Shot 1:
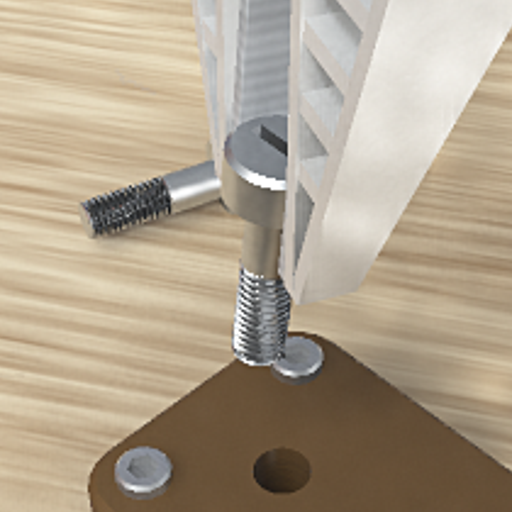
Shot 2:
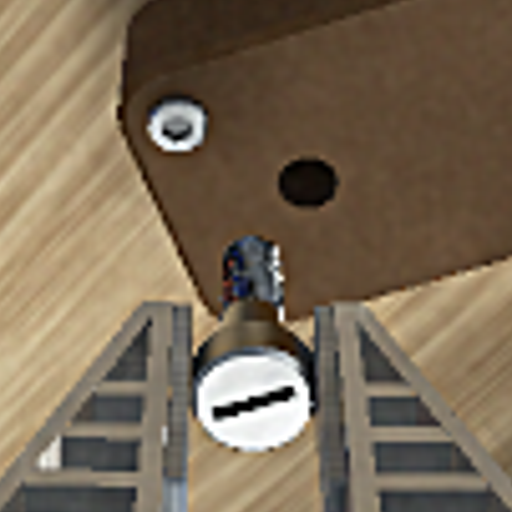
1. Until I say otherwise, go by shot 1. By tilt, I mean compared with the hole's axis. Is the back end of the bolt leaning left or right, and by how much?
Right, 6°
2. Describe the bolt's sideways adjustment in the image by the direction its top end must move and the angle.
Left, 6°
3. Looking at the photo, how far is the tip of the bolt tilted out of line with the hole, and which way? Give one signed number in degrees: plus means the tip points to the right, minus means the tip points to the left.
-6°
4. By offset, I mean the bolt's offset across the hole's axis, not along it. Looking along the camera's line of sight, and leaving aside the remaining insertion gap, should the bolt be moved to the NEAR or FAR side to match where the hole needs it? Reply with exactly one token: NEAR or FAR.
NEAR
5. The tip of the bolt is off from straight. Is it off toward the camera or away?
toward
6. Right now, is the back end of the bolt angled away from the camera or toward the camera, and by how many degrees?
Away from the camera, 3 degrees
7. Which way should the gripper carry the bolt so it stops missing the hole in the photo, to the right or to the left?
It should carry it to the right.
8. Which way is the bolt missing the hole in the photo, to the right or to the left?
It's missing it to the left.
